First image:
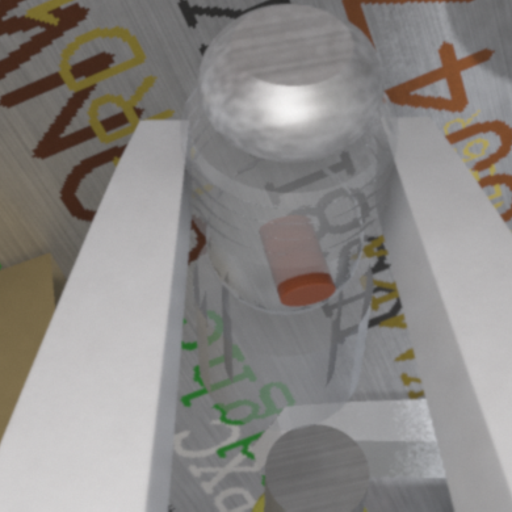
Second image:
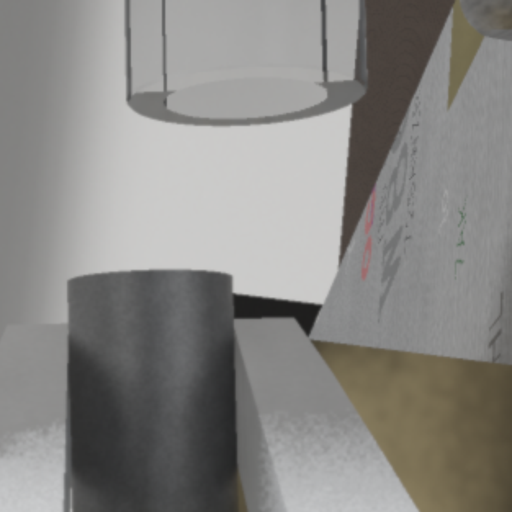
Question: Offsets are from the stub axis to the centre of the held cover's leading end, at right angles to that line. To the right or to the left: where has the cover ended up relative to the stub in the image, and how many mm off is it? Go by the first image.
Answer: To the left, 8 mm
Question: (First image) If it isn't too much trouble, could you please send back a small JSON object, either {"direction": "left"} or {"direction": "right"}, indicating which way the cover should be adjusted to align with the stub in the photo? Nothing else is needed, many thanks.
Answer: {"direction": "right"}
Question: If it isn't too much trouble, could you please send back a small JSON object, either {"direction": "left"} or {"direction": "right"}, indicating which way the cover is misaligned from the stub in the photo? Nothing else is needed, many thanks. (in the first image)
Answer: {"direction": "left"}
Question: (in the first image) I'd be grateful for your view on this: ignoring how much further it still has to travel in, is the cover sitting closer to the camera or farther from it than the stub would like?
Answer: farther
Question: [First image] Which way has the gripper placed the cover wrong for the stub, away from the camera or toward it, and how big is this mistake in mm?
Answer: Away from the camera, 10 mm.
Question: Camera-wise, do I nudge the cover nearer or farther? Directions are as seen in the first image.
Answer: nearer
